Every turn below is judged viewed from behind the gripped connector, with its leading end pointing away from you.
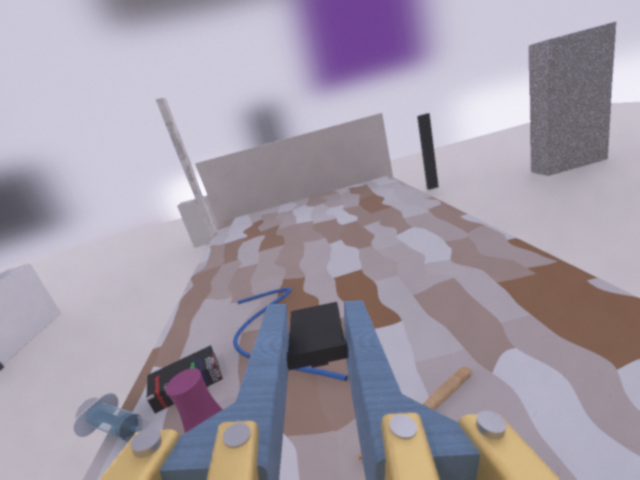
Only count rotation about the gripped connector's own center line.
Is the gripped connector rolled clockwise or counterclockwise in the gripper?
Counterclockwise
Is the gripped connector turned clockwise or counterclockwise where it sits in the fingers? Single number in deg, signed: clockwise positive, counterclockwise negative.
-10.7
